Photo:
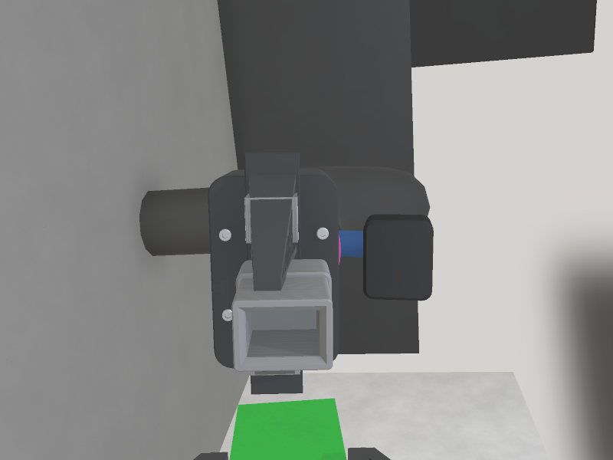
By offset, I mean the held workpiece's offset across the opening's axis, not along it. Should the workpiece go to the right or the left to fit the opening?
It should go to the left.
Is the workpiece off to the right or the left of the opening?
It's off to the right.
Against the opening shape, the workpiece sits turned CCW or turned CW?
CCW
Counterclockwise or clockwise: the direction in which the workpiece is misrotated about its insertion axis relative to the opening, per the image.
counterclockwise
